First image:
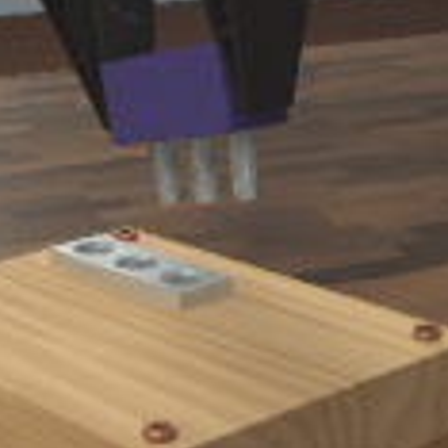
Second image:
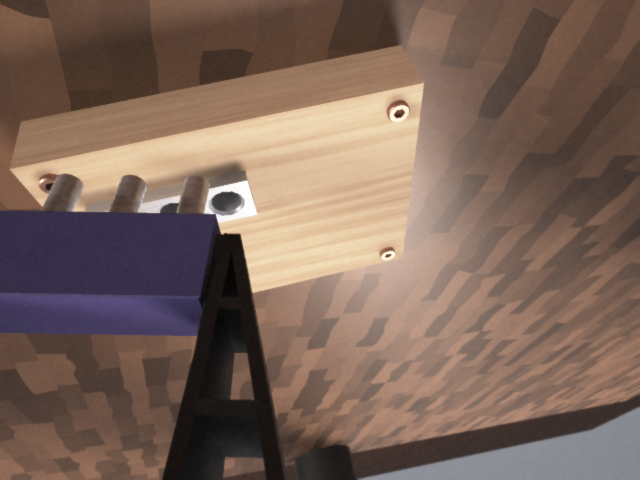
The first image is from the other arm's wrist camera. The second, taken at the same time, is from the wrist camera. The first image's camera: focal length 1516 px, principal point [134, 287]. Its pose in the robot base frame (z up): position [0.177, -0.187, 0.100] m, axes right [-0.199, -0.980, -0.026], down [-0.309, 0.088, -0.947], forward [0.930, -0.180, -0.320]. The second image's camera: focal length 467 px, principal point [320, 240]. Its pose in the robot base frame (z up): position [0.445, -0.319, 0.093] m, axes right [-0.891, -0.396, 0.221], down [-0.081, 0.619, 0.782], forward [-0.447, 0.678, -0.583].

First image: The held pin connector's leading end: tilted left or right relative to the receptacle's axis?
right
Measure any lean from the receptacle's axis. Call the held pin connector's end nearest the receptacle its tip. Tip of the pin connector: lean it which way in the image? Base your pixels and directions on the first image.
Left
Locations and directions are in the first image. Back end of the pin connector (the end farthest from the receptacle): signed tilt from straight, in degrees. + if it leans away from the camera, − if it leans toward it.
11°
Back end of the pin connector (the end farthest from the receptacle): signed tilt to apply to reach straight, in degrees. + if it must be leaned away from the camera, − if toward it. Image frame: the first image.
-11°
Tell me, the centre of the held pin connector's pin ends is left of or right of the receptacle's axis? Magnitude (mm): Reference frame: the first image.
12.8 mm right
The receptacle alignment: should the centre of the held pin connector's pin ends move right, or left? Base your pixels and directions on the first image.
left
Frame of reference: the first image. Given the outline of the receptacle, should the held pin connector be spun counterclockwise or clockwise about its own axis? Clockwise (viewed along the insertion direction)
counterclockwise
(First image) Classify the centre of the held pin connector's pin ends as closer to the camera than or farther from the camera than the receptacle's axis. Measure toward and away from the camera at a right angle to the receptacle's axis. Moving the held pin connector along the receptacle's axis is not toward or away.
farther
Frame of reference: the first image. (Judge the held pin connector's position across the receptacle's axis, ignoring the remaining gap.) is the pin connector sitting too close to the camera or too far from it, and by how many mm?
too far from the camera, 13.9 mm
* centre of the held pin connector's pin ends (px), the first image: [208, 201]
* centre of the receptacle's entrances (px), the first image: [138, 262]
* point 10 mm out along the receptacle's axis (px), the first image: [136, 207]
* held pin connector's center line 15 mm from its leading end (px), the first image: [195, 119]
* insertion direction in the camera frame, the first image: [0.03, 0.95, 0.32]
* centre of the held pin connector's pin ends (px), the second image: [133, 183]
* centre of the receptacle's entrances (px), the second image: [175, 215]
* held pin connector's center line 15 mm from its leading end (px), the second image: [111, 247]
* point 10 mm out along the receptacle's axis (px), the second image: [177, 249]
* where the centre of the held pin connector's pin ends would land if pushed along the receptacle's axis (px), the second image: [134, 157]
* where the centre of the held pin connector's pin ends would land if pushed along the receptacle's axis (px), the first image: [208, 237]
